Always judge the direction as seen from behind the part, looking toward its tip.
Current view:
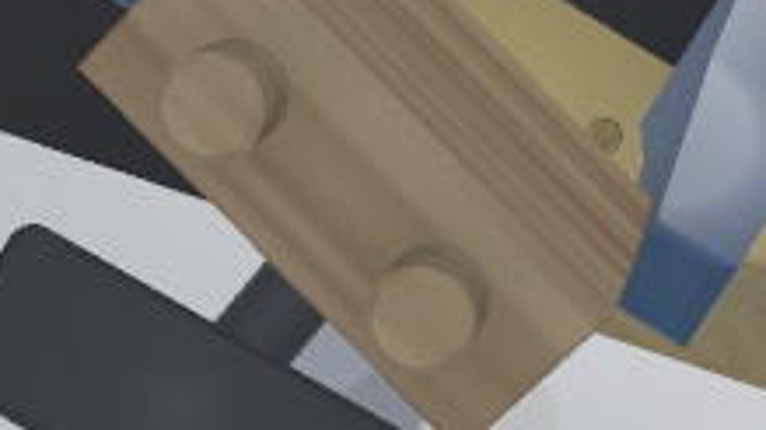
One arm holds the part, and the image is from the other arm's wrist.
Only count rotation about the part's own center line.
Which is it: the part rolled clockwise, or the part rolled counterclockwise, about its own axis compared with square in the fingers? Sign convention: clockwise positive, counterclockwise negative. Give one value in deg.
-14

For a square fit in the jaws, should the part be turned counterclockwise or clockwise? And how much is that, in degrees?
Clockwise, 14°
